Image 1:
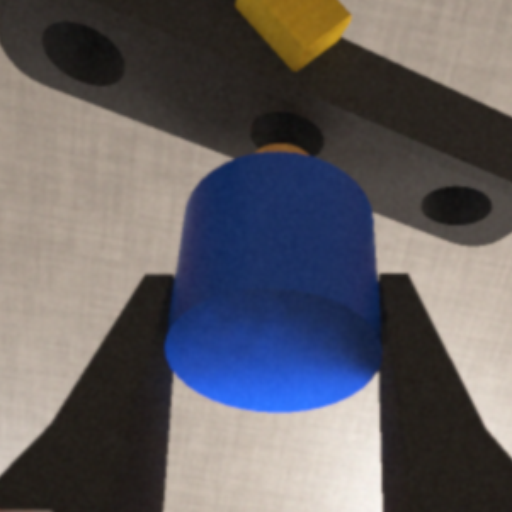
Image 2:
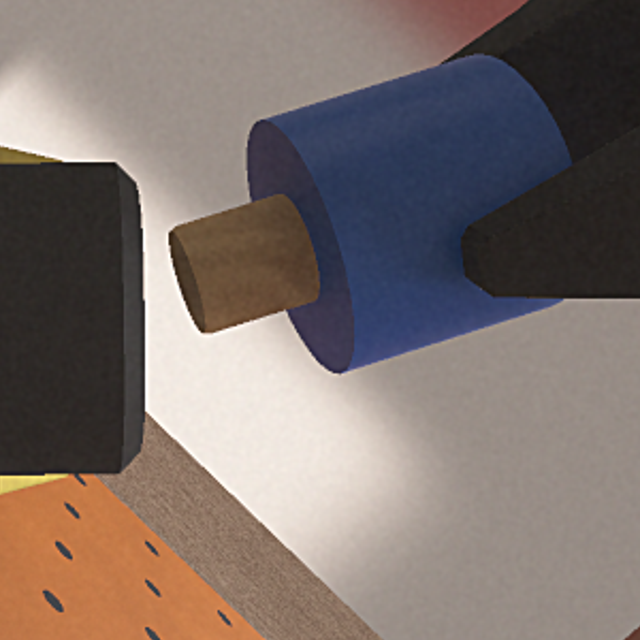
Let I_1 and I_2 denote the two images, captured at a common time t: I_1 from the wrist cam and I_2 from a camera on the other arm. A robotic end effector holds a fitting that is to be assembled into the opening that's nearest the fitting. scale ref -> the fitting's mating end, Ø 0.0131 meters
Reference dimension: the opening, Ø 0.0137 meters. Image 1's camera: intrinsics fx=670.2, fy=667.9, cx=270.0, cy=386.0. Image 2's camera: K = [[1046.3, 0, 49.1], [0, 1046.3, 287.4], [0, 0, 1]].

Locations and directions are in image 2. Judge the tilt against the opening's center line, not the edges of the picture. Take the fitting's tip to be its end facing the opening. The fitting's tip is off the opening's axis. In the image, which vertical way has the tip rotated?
Down
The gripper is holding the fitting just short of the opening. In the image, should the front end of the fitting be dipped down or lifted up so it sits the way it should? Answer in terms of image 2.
up
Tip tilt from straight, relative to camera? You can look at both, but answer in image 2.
2° toward the camera.
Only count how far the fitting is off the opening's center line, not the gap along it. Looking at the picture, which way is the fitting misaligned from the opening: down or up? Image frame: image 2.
Up
